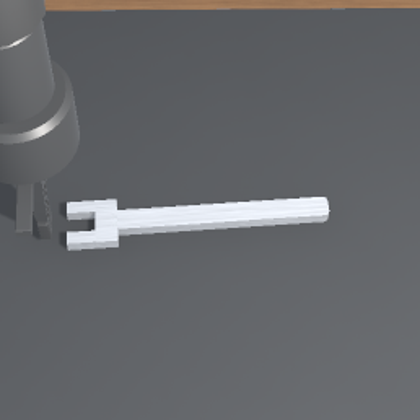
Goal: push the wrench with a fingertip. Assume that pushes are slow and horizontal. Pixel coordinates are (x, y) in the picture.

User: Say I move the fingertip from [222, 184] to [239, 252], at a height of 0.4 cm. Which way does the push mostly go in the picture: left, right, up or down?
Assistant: down

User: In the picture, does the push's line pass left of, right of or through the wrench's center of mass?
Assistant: Right of it

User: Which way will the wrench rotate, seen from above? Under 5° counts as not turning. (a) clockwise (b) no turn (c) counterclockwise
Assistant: a
